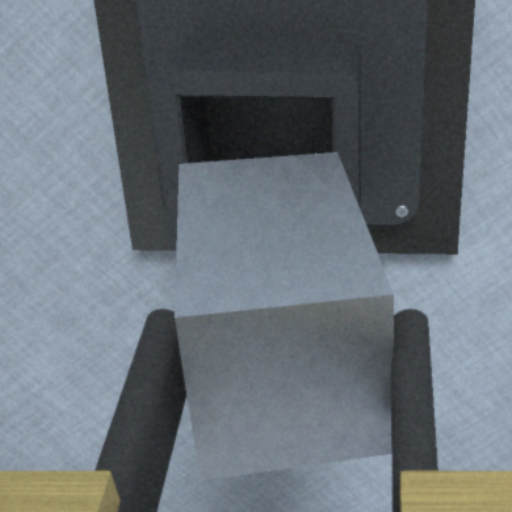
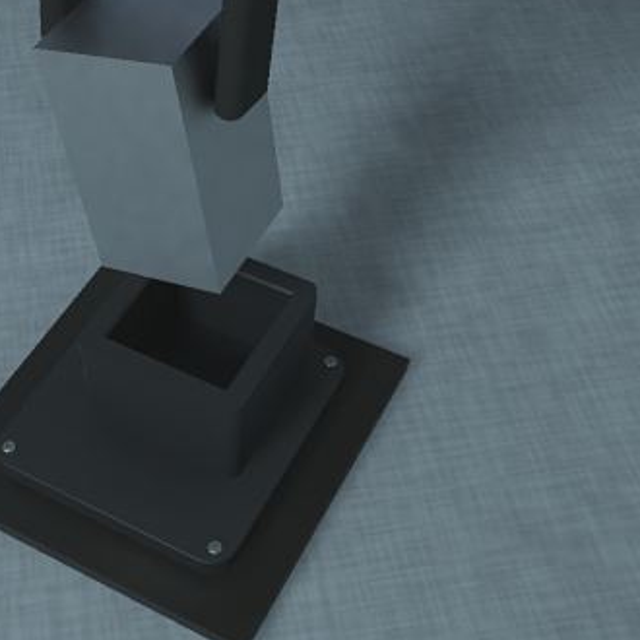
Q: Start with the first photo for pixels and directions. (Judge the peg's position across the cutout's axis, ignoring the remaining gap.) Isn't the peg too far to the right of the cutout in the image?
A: Yes

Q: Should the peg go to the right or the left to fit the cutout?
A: It should go to the left.

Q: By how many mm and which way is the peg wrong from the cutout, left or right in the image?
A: 5.5 mm right

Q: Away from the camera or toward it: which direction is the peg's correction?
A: Toward the camera.

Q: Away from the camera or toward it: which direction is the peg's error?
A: Away from the camera.

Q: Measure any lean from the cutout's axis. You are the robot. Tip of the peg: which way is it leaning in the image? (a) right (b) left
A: b
